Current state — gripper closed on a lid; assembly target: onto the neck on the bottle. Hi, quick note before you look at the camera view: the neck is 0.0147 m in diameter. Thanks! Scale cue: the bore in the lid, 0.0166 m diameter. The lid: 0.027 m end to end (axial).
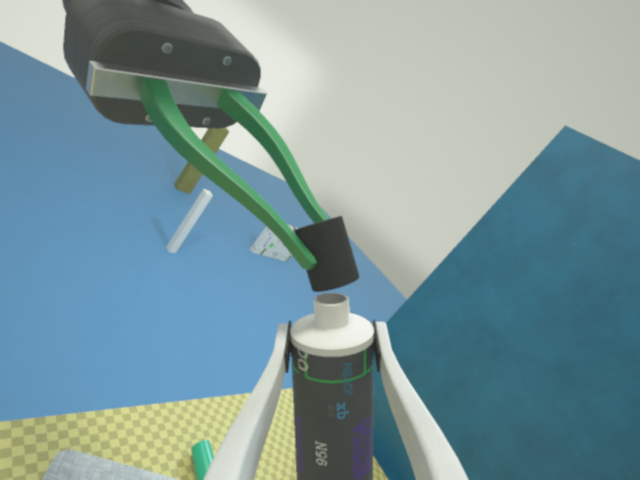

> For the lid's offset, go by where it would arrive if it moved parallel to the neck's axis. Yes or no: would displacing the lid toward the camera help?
Yes
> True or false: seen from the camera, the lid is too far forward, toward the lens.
False
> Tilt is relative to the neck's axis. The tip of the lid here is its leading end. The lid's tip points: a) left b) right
b
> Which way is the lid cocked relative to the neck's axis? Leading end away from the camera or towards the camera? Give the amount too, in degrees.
Towards, 7.7°
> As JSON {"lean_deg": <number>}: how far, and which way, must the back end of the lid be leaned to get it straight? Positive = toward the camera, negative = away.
{"lean_deg": 7.7}
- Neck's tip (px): [331, 298]
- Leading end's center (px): [335, 283]
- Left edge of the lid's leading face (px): [312, 290]
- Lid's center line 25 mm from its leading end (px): [319, 226]
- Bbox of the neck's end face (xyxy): [313, 292, 349, 305]
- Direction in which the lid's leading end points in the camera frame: [0.28, 0.96, 0.07]
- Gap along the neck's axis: 5.1 mm
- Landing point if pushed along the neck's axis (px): [336, 295]
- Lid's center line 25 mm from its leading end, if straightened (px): [335, 225]
